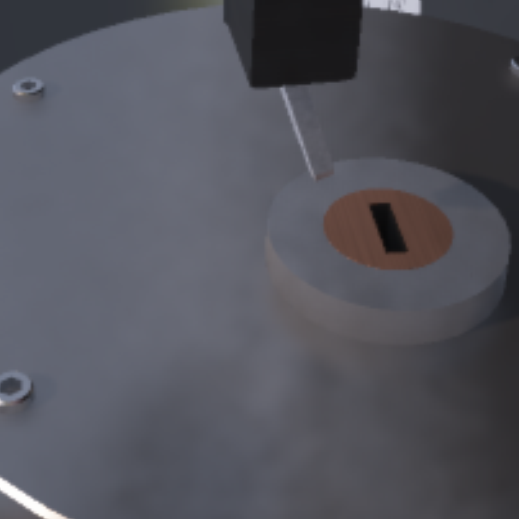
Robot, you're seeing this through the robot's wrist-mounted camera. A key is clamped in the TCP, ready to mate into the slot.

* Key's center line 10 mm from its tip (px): (296, 98)
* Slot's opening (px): (387, 227)
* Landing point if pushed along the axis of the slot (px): (317, 232)
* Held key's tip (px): (321, 171)
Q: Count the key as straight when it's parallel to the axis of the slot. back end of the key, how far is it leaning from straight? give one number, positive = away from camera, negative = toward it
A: -4°
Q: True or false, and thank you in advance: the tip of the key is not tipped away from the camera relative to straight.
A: False
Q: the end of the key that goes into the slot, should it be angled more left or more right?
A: left
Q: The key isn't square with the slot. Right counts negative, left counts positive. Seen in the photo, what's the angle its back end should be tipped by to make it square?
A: -18°
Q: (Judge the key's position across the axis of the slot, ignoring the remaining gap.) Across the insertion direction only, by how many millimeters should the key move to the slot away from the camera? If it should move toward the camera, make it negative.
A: +2.2 mm
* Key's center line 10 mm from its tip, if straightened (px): (326, 93)
